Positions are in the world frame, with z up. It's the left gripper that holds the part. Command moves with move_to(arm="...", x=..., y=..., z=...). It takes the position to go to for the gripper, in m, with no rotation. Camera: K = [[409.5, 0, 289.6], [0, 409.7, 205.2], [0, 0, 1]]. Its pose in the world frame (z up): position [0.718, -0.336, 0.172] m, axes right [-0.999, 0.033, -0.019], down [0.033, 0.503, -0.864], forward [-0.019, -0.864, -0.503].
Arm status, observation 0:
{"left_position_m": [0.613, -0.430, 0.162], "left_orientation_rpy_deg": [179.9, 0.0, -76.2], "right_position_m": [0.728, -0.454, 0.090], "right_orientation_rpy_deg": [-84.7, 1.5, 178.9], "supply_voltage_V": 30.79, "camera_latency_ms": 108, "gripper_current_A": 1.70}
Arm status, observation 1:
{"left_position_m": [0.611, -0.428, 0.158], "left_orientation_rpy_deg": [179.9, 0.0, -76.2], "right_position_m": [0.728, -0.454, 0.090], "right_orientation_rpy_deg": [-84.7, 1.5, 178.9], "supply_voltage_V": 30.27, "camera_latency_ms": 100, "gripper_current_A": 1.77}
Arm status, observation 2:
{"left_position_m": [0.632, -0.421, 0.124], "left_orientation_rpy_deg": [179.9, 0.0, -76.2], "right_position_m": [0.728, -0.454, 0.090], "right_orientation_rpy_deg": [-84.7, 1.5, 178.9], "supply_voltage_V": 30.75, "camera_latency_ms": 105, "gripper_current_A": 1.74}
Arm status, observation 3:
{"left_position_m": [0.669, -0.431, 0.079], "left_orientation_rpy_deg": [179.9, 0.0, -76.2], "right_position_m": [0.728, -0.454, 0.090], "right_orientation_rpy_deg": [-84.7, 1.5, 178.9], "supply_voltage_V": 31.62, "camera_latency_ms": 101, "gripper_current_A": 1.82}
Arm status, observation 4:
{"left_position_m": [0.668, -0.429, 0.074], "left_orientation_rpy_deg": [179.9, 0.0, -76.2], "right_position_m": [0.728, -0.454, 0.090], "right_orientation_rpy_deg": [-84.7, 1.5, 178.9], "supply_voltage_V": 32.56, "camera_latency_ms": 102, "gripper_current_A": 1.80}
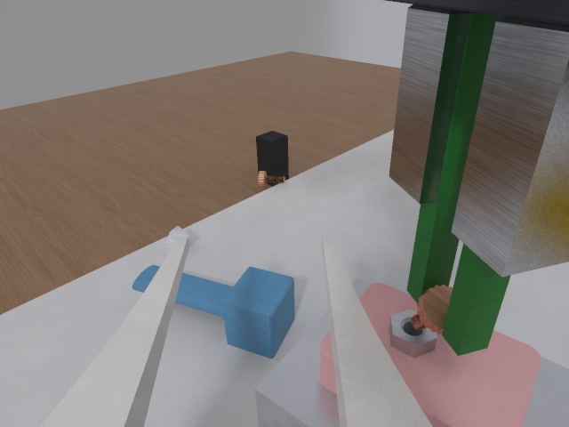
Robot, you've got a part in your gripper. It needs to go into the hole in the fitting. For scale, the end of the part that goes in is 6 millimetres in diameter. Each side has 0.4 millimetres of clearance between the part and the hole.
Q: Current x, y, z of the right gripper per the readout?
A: [0.728, -0.454, 0.090]
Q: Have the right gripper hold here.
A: move_to(arm="right", x=0.728, y=-0.454, z=0.090)
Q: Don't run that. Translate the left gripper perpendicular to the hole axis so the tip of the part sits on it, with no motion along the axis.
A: move_to(arm="left", x=0.669, y=-0.429, z=0.074)
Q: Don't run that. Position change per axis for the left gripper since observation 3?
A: [-0.001, 0.002, -0.005]
